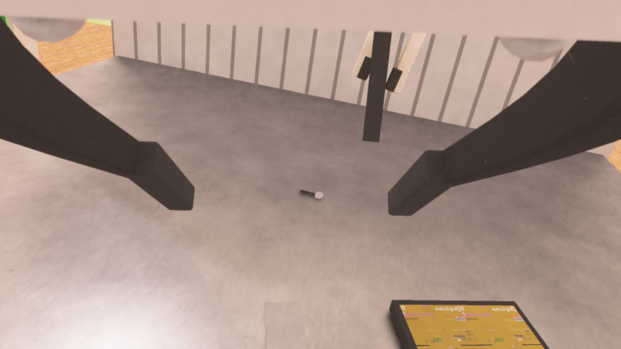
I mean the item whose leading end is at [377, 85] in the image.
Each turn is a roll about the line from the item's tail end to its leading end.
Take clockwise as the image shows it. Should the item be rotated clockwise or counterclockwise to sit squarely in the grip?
clockwise

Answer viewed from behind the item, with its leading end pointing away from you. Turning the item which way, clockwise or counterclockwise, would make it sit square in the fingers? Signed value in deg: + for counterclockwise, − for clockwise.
17

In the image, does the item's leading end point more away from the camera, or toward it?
toward

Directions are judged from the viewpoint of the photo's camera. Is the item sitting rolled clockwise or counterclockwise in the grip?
counterclockwise

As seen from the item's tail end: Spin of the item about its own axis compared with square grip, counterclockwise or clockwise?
clockwise
